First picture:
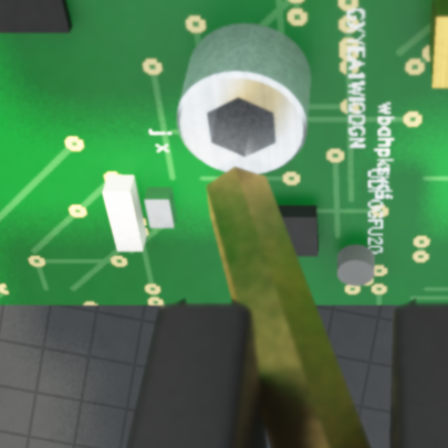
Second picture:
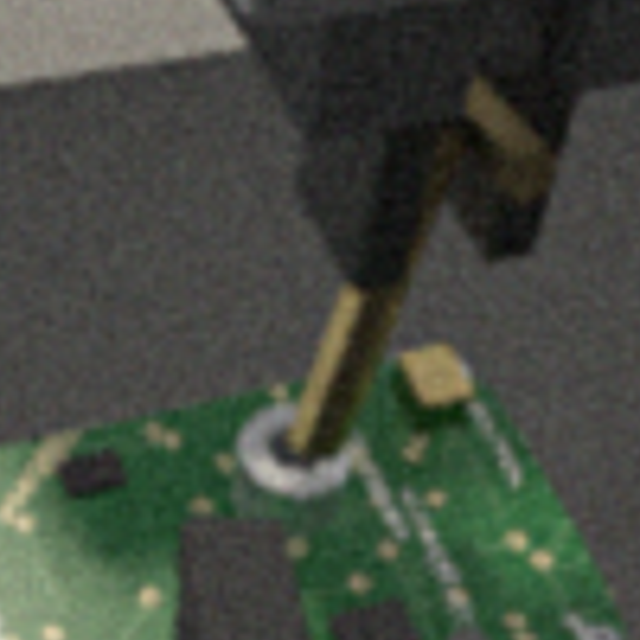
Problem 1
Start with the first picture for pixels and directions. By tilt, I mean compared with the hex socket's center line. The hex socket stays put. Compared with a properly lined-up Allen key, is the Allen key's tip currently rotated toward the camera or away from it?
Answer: The tip is rotated 15° away from the camera.
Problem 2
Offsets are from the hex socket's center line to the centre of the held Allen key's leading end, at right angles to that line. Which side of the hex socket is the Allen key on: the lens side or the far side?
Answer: the far side
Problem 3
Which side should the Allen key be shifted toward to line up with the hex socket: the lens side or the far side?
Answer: the lens side
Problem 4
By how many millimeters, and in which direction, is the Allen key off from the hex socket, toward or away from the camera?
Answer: 4.0 mm away from the camera
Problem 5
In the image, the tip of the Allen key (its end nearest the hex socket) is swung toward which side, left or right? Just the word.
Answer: left
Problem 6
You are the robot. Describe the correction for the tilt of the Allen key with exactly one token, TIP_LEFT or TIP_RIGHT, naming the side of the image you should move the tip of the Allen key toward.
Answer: TIP_RIGHT
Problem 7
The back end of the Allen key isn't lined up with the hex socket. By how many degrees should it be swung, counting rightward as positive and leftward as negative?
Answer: -13°
